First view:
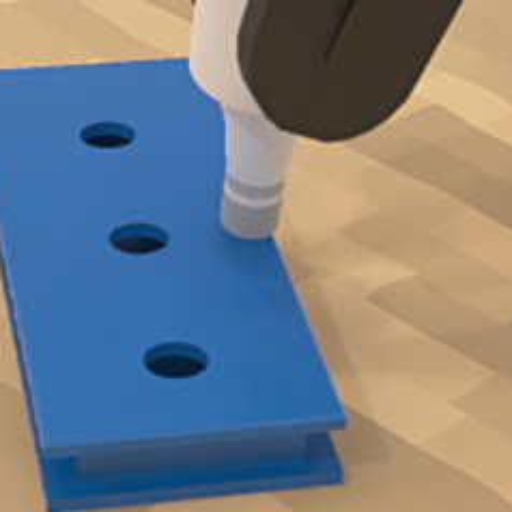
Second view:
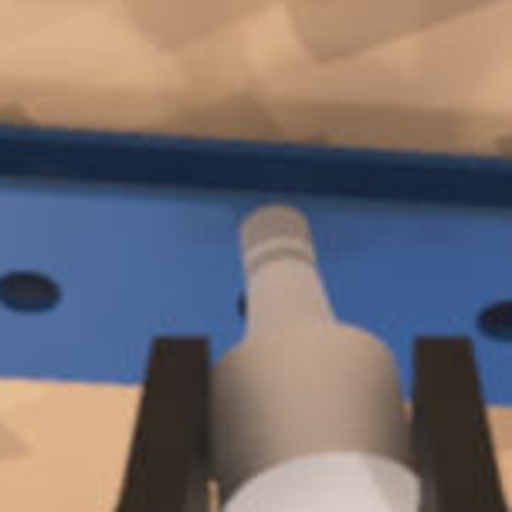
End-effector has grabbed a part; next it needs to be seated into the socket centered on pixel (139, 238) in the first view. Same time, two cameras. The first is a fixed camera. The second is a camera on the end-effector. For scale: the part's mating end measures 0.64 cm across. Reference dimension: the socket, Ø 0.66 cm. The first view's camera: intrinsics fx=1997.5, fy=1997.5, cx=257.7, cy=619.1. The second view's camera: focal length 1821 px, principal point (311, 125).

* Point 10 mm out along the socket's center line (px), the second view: (268, 390)
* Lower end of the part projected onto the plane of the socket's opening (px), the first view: (248, 226)
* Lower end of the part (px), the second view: (273, 229)
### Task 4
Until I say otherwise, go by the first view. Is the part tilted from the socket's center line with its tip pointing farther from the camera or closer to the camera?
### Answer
Farther
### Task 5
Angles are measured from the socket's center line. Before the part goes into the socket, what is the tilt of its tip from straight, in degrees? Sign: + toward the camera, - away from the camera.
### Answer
-7°
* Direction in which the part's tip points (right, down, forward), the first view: [-0.12, 0.66, 0.74]
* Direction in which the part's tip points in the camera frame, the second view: [-0.14, -0.67, 0.73]
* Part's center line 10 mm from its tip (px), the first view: (260, 144)
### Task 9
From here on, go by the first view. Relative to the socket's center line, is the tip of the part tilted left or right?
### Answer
Left
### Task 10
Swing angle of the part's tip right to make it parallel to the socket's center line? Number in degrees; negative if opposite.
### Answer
5
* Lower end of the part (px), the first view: (249, 221)
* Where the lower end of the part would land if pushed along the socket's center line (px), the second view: (273, 224)
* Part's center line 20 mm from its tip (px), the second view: (302, 395)
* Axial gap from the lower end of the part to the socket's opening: 0.6 mm
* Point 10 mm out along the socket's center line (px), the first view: (137, 154)
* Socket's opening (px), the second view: (270, 307)
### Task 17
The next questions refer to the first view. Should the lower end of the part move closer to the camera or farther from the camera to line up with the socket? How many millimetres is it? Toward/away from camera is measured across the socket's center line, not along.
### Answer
2.8 mm closer
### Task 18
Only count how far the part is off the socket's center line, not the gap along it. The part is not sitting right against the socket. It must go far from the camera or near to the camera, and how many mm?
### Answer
Near to the camera, by 2.8 mm.
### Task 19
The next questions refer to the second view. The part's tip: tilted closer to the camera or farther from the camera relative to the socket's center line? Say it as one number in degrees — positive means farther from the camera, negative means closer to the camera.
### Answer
3
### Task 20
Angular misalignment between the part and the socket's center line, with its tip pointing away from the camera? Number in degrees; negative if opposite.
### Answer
3
